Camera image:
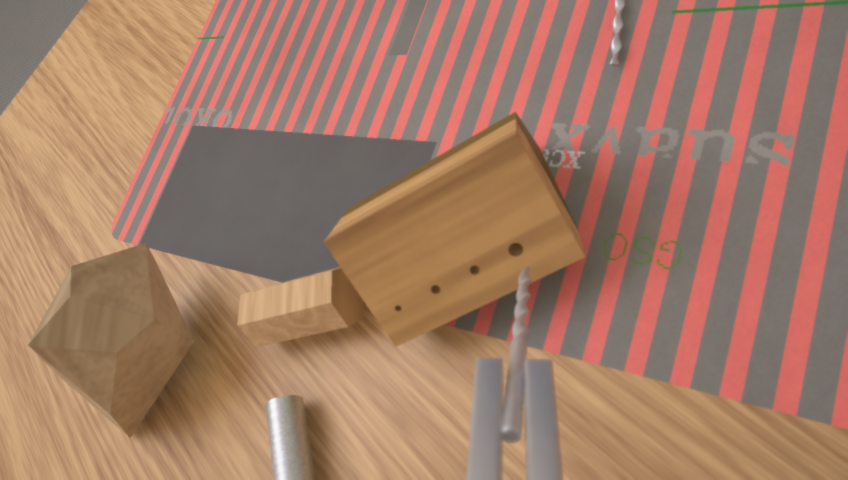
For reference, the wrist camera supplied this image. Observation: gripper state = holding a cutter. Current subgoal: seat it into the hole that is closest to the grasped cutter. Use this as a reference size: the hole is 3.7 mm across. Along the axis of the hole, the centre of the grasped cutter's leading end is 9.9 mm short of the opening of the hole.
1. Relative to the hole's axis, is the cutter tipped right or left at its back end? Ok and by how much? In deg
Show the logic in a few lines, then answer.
Leading end at [525, 271]
50 mm back along its center line: [513, 400]
If it were straight, that would be at [532, 401]
The difference has a component of 18.7 px left
At about 6.37 px/mm, that's 18.7 / 6.37 = 2.9 mm
Its back end leans asin(2.9 / 50) = 3° that way, so its leading end points right
=> 3 degrees left
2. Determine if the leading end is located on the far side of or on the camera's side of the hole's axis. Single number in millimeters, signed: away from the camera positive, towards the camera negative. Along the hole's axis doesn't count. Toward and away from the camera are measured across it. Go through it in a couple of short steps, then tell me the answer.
Leading end at [525, 271], hole at [515, 249]
Gap along the axis ≈ 9.9 mm
Pushed straight in, it lands at [525, 255]
Its miss has a component of 6.1 px away from the camera
Scale that way ≈ 3.76 px/mm
Offset = 6.1 / 3.76 = 1.6 mm
=> 1.6
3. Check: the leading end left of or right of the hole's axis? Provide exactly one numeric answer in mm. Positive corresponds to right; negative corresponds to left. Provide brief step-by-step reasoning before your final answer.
Leading end at [525, 271], hole at [515, 249]
Gap along the axis ≈ 9.9 mm
Pushed straight in, it lands at [525, 255]
Its miss has a component of 9.2 px right
Scale that way ≈ 4.12 px/mm
Offset = 9.2 / 4.12 = 2.2 mm
=> 2.2
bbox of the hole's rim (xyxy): [508, 242, 523, 256]
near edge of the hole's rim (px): [515, 242]
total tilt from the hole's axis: 3 degrees
